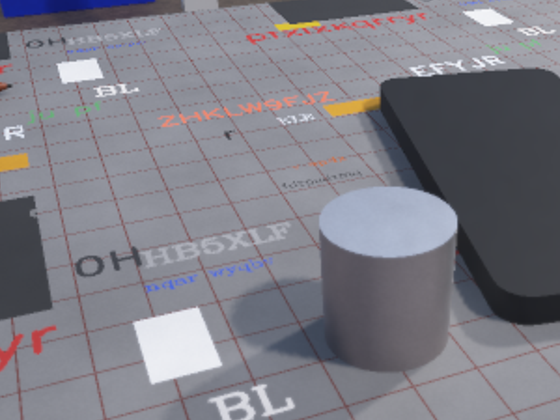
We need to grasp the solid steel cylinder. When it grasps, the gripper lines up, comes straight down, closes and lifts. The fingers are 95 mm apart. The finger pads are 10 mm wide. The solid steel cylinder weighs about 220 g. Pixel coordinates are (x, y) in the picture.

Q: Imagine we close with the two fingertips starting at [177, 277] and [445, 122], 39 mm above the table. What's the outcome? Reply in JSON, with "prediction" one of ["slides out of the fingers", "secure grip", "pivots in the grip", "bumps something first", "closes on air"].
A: {"prediction": "closes on air"}
